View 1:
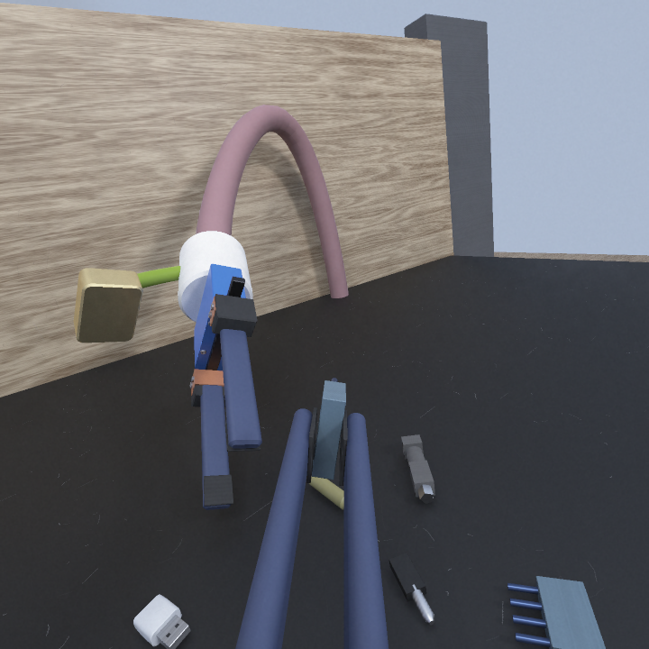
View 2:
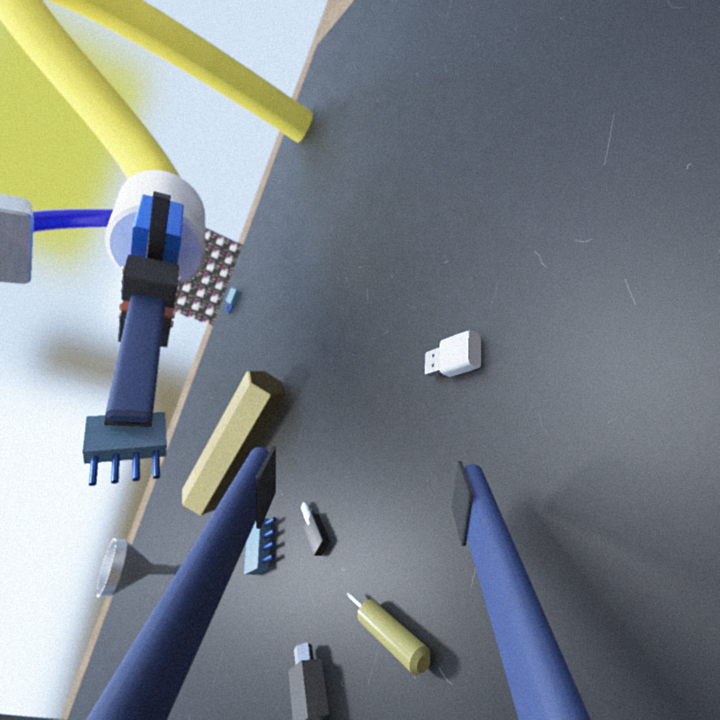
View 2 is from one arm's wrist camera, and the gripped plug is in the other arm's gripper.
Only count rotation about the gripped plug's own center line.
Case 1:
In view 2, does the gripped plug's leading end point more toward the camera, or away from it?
Toward
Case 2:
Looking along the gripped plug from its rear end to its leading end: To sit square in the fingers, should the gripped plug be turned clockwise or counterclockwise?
Counterclockwise
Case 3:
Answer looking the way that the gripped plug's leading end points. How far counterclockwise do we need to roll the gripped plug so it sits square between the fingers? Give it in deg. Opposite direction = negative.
4
